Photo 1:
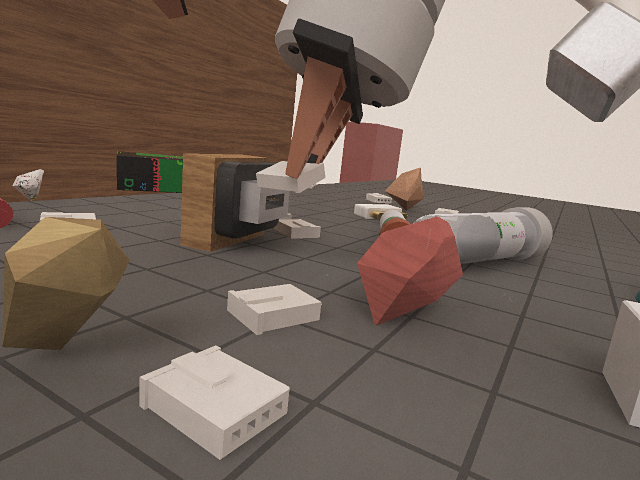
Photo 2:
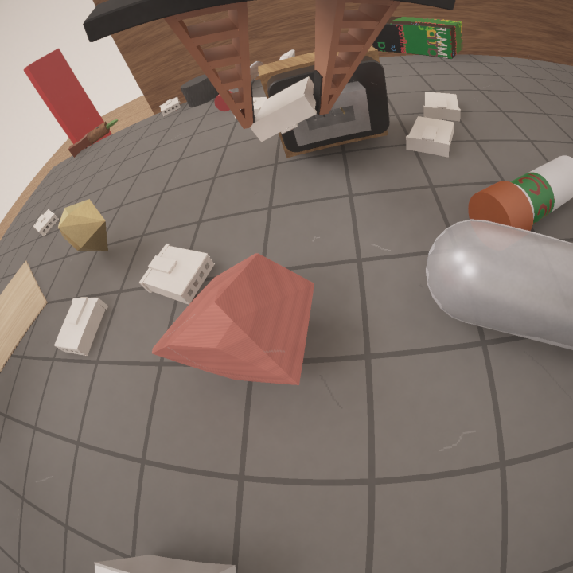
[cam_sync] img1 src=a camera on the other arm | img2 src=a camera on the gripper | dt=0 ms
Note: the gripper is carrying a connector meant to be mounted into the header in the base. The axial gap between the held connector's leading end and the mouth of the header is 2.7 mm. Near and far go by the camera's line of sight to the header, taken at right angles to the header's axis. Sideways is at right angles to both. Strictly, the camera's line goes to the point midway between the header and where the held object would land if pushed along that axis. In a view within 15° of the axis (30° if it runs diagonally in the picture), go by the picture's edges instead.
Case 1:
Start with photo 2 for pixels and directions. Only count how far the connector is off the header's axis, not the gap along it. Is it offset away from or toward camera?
Toward
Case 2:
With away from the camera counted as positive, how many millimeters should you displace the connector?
17.5 mm
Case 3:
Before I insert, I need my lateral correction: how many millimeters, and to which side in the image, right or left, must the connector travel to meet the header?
10.5 mm, right
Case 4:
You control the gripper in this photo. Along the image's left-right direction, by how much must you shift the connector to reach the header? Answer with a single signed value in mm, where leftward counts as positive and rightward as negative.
-10.5 mm
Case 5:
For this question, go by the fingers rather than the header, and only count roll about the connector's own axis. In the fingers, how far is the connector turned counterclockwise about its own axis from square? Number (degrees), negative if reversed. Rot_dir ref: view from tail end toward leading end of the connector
+29
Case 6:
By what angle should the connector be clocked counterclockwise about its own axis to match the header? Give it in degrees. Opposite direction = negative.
-18
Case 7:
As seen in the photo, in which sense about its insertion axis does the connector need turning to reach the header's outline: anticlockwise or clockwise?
clockwise
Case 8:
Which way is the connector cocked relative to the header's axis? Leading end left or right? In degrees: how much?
Right, 12°
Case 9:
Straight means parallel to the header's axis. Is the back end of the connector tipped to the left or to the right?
left
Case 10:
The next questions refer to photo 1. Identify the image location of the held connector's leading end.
[269, 173]
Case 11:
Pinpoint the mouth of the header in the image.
[275, 201]
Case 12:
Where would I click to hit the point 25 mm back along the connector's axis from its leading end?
[310, 177]
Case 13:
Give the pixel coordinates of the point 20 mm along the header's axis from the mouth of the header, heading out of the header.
[309, 207]
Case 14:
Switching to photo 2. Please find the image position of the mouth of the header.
[330, 117]
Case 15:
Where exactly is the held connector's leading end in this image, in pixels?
[291, 94]
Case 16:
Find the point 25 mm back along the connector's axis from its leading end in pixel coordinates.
[281, 119]
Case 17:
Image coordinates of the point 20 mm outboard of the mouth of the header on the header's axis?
[342, 138]
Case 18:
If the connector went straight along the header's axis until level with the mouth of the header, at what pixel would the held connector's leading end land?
[290, 92]
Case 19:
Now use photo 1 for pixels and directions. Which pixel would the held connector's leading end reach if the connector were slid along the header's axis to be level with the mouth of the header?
[265, 172]
